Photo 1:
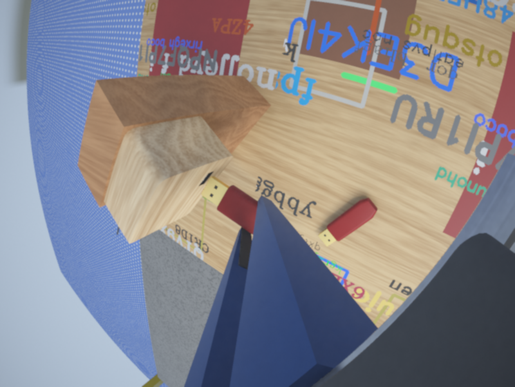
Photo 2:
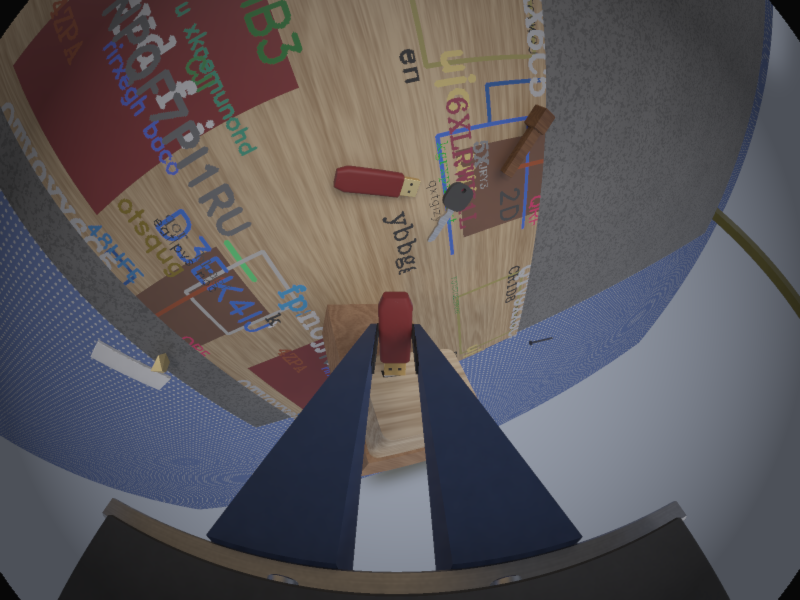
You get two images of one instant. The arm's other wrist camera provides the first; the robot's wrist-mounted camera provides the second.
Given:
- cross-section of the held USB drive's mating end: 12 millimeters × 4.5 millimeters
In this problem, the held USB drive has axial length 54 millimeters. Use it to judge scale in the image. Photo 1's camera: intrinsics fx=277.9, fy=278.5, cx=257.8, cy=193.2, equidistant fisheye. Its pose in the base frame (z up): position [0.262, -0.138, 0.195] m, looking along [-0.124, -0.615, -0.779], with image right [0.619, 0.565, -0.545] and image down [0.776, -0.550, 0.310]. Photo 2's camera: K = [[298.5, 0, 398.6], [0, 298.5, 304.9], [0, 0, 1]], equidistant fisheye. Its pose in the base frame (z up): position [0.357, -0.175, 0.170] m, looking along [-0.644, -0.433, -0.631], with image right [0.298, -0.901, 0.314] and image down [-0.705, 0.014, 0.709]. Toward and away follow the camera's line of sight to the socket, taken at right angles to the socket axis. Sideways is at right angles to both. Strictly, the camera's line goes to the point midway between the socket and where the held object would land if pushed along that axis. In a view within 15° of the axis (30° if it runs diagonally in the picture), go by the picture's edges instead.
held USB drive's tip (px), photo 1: [207, 185]
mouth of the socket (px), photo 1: [206, 178]
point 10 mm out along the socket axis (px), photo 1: [216, 192]
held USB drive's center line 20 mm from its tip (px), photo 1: [236, 205]
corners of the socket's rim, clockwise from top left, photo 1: [208, 173], [214, 170], [204, 183], [198, 186]
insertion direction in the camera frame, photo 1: [-0.62, -0.78, 0.12]
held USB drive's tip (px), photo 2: [394, 372]
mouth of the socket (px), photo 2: [391, 373]
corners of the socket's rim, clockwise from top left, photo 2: [380, 370], [400, 368], [402, 375], [383, 377]
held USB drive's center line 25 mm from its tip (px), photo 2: [395, 340]
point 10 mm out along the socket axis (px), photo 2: [396, 363]
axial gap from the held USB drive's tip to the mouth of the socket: 3.7 mm
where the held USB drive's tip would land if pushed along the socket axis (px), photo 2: [393, 376]
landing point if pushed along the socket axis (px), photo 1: [203, 179]
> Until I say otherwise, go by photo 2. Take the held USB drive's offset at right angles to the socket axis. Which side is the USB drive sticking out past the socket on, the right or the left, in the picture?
right
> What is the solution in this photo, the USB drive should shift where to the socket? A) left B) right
A
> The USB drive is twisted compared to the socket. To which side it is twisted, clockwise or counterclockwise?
Clockwise
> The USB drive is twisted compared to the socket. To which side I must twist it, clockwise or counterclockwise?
Counterclockwise
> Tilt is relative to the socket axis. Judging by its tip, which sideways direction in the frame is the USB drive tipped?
Right
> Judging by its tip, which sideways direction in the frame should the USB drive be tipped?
Left
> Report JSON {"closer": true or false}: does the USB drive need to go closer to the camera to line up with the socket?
{"closer": false}
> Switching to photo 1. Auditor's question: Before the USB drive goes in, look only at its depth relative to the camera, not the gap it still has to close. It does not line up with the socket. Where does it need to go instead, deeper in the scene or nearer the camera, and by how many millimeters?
Deeper in the scene, 1.6 mm
